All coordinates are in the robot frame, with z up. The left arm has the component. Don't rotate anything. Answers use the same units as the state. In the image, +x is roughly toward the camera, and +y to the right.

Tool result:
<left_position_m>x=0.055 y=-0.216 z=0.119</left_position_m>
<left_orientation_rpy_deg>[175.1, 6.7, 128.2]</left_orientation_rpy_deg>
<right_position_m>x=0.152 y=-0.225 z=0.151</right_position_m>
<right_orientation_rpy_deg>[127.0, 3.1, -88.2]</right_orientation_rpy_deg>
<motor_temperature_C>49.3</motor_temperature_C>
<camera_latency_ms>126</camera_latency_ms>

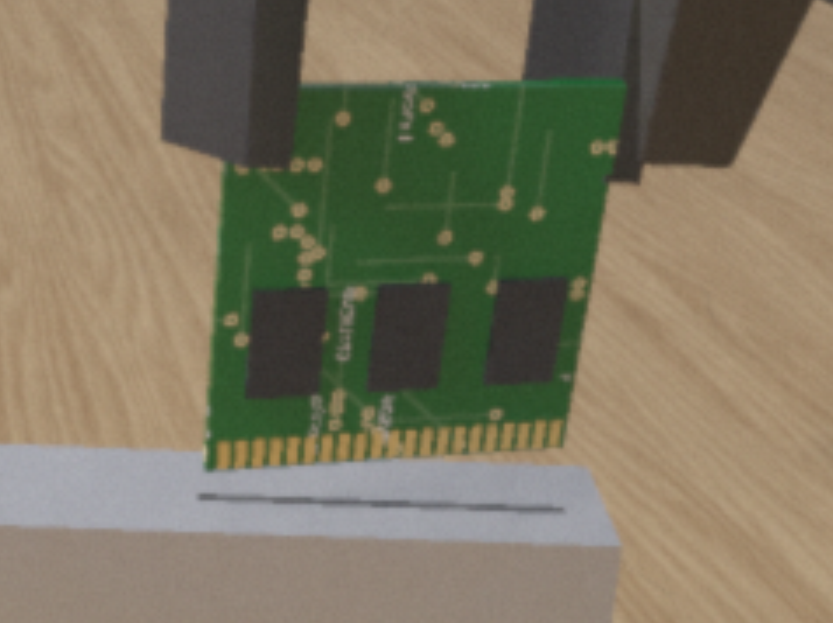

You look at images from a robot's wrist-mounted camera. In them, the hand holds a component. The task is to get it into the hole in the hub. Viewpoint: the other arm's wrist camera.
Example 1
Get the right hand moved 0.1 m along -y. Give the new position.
x=0.152 y=-0.325 z=0.151

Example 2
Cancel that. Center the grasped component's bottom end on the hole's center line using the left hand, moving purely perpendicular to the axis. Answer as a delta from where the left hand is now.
x=-0.003 y=0.000 z=0.000
